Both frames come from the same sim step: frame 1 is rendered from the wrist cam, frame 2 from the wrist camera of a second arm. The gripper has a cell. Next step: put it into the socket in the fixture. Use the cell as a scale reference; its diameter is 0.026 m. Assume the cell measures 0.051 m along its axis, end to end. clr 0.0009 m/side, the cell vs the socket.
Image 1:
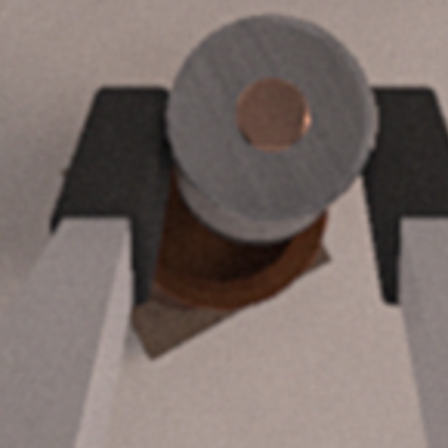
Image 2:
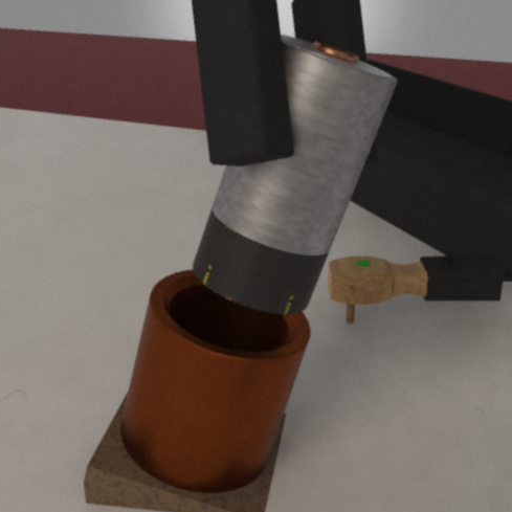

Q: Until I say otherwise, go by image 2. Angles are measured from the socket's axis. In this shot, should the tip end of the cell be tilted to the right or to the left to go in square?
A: It should be tilted to the right.
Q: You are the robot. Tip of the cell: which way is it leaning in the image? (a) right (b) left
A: b
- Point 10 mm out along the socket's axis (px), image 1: [234, 193]
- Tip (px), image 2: [250, 284]
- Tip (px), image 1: [255, 164]
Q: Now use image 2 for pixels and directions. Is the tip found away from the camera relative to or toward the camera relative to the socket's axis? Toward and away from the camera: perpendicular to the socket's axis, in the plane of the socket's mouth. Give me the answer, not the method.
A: Toward
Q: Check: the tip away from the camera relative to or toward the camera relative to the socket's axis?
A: Toward
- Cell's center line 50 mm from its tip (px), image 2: [334, 55]
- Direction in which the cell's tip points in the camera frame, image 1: [-0.05, 0.25, 0.97]
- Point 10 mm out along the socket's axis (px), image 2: [242, 272]
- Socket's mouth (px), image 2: [231, 310]
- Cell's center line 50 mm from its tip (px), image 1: [272, 115]
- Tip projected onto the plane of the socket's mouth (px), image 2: [238, 325]
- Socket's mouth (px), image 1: [225, 198]
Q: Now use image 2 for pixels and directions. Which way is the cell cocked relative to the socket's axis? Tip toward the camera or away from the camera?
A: Toward
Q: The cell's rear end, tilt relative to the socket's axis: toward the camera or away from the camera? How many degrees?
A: Away, 7 deg
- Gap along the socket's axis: 10 mm
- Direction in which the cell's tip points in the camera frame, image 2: [-0.33, 0.88, 0.34]
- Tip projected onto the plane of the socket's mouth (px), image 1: [244, 171]
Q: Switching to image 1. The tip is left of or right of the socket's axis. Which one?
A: Right
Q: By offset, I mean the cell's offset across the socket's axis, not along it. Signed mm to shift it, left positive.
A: 3 mm
